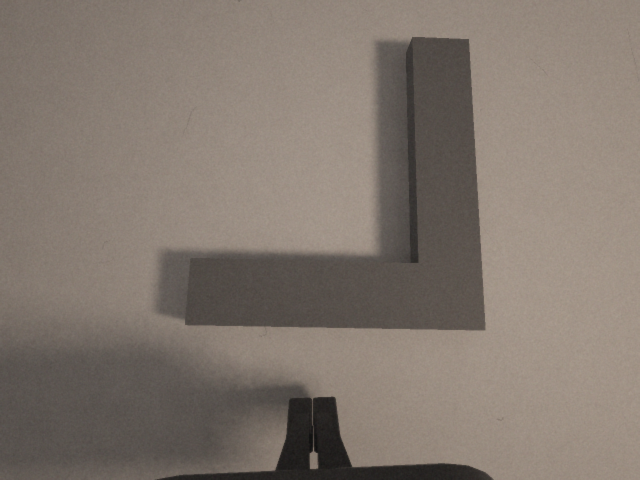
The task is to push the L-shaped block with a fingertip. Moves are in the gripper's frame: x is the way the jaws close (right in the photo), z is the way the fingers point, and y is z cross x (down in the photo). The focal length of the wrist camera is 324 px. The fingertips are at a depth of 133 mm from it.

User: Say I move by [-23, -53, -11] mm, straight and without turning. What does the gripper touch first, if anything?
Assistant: Nothing
